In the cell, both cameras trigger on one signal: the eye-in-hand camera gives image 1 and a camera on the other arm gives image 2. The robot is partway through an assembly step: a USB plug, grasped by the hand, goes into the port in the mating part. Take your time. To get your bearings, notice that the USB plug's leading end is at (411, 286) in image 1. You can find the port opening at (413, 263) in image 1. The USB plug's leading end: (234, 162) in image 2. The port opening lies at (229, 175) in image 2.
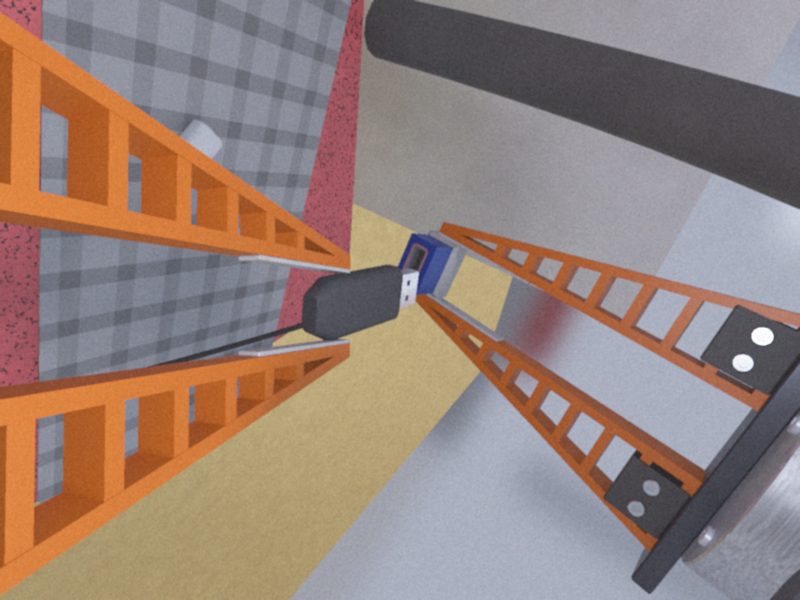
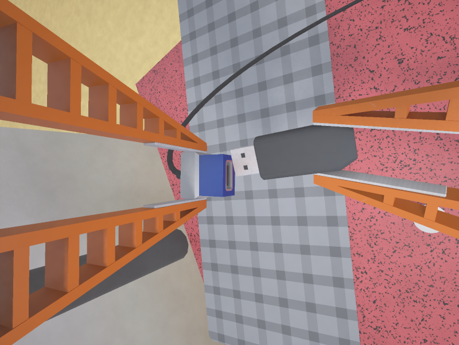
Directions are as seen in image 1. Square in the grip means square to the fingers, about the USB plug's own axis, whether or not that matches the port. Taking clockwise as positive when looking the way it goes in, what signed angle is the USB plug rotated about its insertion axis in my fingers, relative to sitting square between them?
16°
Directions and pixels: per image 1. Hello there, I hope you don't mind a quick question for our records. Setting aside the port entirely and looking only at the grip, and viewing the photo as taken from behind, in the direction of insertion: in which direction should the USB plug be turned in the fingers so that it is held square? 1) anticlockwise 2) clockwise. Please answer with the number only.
1
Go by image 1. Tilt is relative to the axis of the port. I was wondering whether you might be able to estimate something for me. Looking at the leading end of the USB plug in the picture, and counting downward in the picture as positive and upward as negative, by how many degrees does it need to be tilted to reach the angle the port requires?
+6°
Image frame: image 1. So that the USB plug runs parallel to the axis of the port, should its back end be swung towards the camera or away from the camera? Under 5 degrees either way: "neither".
neither
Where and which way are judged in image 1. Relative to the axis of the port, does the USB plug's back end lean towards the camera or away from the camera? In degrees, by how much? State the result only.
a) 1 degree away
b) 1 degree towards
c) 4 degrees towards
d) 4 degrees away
d
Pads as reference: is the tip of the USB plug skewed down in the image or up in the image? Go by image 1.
up
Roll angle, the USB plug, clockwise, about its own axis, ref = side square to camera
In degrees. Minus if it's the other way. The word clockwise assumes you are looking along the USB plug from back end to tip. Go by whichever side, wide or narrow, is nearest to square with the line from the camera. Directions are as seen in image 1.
+27
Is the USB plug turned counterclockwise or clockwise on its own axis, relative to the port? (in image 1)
counterclockwise
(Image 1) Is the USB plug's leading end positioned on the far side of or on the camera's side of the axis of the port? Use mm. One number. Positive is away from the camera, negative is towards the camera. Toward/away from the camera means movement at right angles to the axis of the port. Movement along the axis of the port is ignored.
-2.4
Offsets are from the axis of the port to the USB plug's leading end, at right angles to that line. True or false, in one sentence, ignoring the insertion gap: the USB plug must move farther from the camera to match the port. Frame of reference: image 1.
True, it must move farther from the camera.
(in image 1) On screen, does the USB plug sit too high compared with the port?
No
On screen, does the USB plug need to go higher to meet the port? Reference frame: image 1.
Yes
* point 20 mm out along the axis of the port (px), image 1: (382, 263)
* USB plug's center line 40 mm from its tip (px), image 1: (331, 307)
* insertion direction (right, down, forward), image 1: [0.54, -0.06, 0.84]
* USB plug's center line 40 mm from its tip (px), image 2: (330, 146)
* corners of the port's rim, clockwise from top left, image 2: (226, 161), (231, 162), (231, 188), (226, 189)
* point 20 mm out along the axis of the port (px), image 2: (269, 175)
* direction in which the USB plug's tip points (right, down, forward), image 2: [-0.88, 0.13, 0.46]
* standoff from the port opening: 5.9 mm
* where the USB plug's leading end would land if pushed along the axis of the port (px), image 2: (223, 162)
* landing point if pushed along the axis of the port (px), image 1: (420, 285)
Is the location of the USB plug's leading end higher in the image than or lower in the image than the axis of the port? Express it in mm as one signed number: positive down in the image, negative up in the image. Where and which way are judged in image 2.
-5.9
